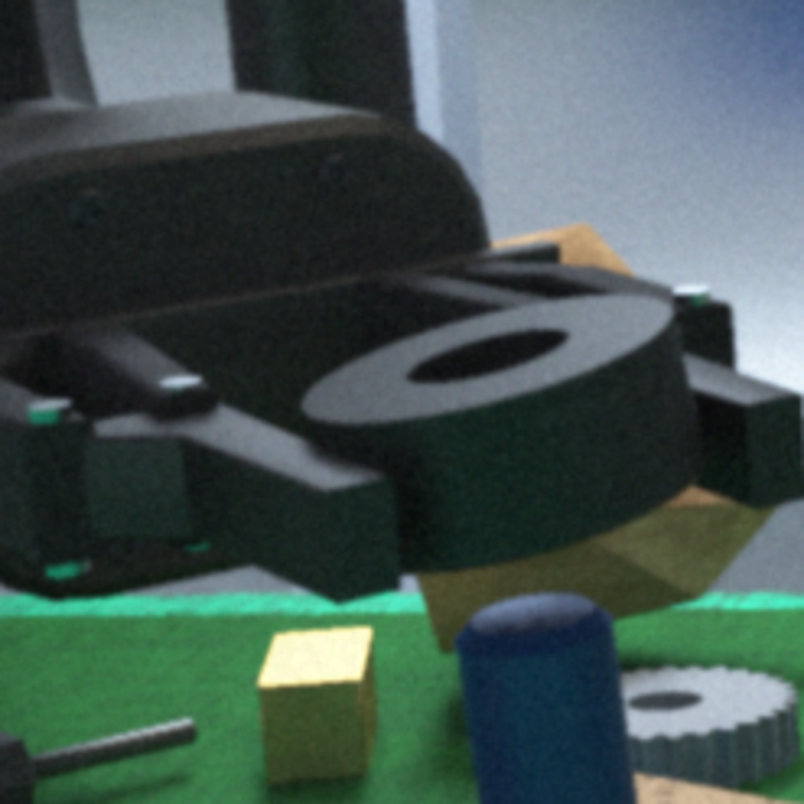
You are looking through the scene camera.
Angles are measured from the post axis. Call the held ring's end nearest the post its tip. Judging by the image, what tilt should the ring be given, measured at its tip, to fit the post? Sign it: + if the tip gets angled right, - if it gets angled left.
-6.3°
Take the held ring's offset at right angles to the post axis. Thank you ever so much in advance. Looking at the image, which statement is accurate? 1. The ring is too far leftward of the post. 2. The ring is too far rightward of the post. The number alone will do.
2
